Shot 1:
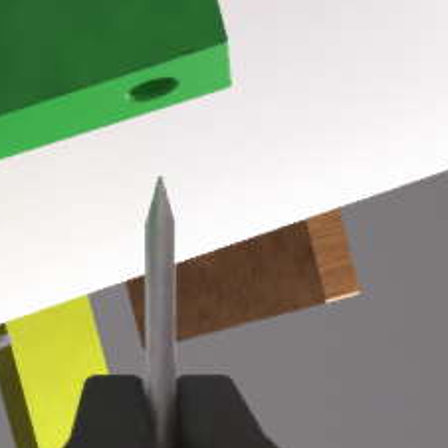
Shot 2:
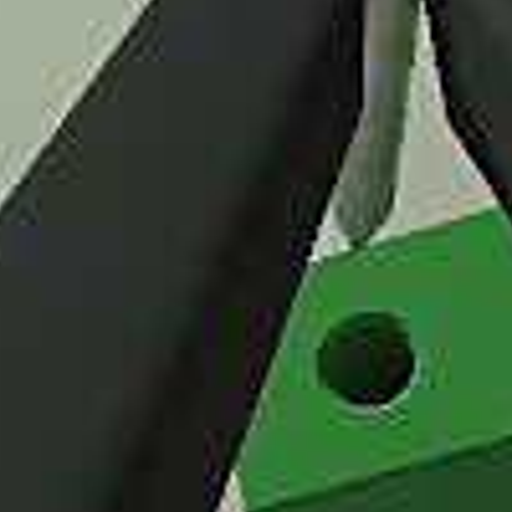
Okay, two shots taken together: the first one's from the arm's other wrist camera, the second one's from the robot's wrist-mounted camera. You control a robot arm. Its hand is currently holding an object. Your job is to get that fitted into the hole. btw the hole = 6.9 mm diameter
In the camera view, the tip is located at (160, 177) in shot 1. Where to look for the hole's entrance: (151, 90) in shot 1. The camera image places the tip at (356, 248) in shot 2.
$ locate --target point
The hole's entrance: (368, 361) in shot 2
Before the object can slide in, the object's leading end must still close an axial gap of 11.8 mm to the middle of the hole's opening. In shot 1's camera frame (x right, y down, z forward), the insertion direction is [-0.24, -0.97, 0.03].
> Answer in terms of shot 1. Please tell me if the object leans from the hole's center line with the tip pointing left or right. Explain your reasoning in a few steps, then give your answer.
Tip at (160, 177)
30 mm back along its center line: (160, 378)
If it were straight, that would be at (210, 372)
The difference has a component of 49.3 px left
At about 6.81 px/mm, that's 49.3 / 6.81 = 7.2 mm
Its back end leans asin(7.2 / 30) = 14° that way, so its tip points right
Answer: Right
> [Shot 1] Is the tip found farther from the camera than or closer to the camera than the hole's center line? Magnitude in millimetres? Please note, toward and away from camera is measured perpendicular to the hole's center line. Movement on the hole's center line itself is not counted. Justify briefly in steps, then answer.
Shot 1: tip at (160, 177), hole at (151, 90)
Shot 2: tip at (356, 248), hole at (368, 361)
Let g be the gap along the axis, d the offset away from shot 1's camera, and s the offset to the right in shot 1
s ≈ -1.9 mm
In shot 1 it looks 12.2 mm out along the axis: 0.94 g + 0.33 d = 12.2
In shot 2 it looks 7.6 mm out along the axis: 0.43 g + 0.88 d + 0.18 s = 7.6
Solving: g = 11.8 mm, d = 3.2 mm
Answer: 3.2 mm farther
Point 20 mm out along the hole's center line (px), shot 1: (185, 222)
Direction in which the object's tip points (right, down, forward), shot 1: [0.00, -1.00, 0.02]
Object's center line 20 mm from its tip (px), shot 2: (372, 103)
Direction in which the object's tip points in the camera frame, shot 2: [0.00, 0.59, 0.81]
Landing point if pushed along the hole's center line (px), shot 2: (385, 316)
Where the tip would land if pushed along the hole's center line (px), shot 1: (140, 101)
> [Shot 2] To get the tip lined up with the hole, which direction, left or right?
Left
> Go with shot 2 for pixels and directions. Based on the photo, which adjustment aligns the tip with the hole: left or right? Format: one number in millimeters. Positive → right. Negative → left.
-2.5
